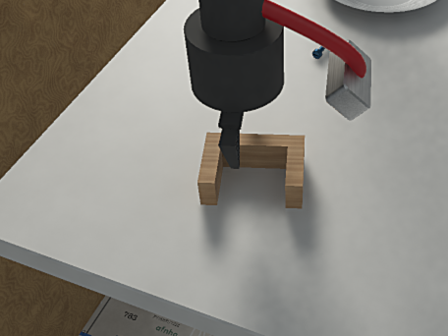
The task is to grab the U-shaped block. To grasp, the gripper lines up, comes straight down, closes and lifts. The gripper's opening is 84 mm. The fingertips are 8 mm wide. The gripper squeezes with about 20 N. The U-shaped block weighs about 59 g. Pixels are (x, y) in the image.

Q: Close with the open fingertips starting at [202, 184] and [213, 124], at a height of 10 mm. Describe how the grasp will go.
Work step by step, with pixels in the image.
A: Way in: a finger hits the U-shaped block at [199, 169].
Answer: A finger hits the U-shaped block on the way in.
